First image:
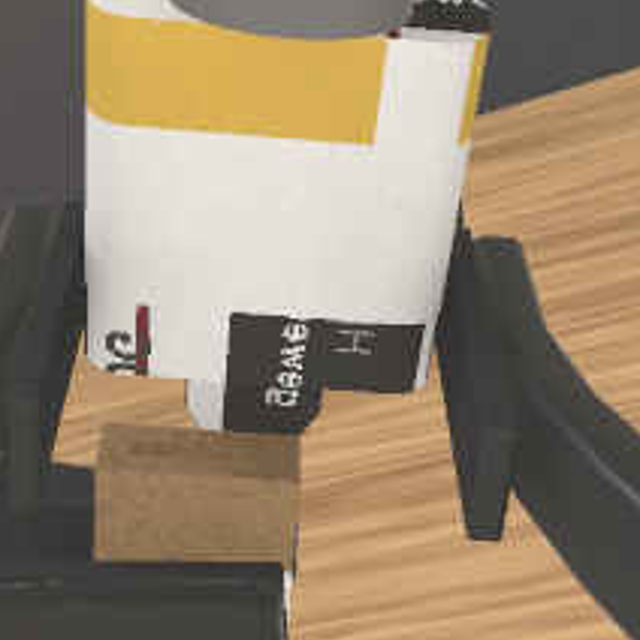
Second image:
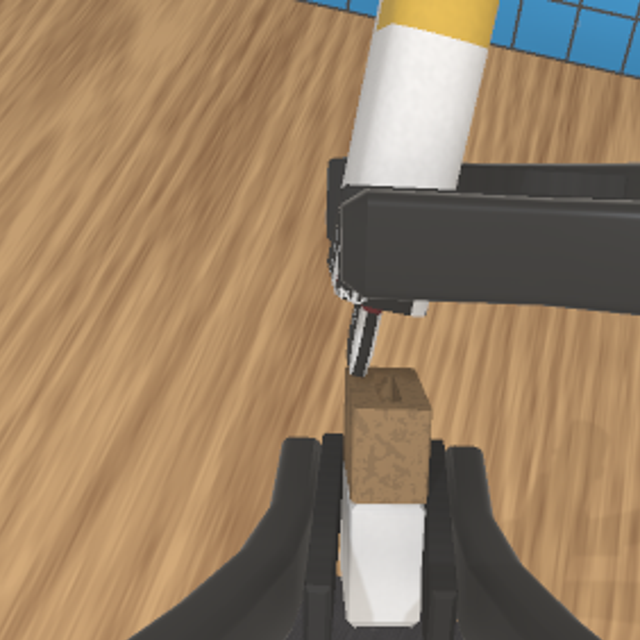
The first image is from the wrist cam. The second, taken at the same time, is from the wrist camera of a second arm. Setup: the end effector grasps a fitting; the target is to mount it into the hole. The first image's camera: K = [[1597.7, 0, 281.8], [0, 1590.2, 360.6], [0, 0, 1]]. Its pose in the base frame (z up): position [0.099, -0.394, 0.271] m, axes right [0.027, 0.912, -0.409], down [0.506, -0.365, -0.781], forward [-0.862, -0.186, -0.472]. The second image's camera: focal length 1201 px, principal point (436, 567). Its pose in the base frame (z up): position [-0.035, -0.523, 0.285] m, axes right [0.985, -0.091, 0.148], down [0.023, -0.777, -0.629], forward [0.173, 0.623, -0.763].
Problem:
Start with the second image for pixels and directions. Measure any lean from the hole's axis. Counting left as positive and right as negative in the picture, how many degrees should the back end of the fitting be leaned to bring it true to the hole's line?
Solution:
10°

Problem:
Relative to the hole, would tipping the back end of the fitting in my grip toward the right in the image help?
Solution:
No

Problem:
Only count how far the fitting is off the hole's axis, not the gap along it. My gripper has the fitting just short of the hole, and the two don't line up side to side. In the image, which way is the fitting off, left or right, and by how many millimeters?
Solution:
Left, 3.4 mm

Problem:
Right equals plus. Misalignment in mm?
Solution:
-3.4 mm

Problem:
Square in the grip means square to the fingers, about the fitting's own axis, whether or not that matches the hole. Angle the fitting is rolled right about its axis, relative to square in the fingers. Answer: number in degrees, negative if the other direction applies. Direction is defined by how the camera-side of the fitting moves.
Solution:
0

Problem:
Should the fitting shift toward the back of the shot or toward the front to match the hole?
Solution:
Toward the front

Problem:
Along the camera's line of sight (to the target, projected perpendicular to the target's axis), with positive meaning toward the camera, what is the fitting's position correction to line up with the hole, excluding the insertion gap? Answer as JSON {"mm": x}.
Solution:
{"mm": 4.1}

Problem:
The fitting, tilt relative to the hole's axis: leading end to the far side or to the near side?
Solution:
near side

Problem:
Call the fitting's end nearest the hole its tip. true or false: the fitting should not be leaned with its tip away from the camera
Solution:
false
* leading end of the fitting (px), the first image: (250, 427)
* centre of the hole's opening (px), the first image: (200, 451)
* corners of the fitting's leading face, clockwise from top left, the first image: (199, 417), (302, 424), (302, 436), (198, 429)
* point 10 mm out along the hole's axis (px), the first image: (205, 352)
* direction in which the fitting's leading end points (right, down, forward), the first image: [-0.08, 0.78, 0.63]
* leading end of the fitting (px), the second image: (355, 366)
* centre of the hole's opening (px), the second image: (386, 387)
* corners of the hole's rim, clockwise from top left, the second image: (371, 372), (392, 373), (403, 402), (379, 401)
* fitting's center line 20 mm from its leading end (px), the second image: (396, 176)
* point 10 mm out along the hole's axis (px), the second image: (390, 290)
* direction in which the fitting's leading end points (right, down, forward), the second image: [-0.23, 0.91, 0.34]
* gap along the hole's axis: 1.0 mm
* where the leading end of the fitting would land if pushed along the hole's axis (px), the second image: (354, 376)
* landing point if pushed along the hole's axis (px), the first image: (250, 436)

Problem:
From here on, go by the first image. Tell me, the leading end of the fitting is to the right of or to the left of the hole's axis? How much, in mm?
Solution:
4.4 mm right

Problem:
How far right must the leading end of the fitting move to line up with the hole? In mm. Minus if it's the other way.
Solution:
-4.4
